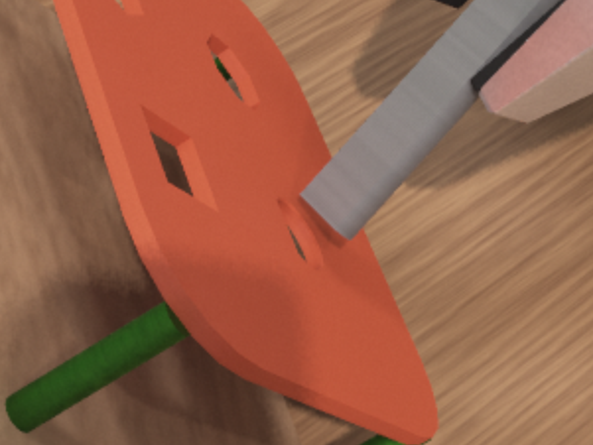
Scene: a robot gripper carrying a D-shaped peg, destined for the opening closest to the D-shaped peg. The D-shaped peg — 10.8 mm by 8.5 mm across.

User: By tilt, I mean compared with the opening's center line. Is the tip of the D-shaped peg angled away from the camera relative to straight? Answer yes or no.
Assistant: no
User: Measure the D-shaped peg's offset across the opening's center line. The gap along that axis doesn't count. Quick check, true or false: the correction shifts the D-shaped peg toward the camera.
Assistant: True
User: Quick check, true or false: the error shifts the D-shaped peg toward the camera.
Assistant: False
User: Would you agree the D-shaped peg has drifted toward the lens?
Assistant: No
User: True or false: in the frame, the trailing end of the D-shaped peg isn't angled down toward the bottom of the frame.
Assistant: True
